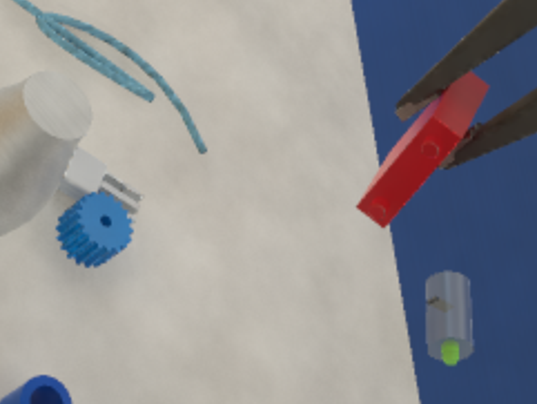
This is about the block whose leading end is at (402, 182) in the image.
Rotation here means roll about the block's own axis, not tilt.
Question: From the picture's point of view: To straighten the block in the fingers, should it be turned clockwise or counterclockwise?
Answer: Clockwise
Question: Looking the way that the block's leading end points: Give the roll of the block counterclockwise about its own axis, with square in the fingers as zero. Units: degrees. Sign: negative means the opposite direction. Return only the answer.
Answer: -14
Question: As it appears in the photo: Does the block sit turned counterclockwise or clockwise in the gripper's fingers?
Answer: Counterclockwise
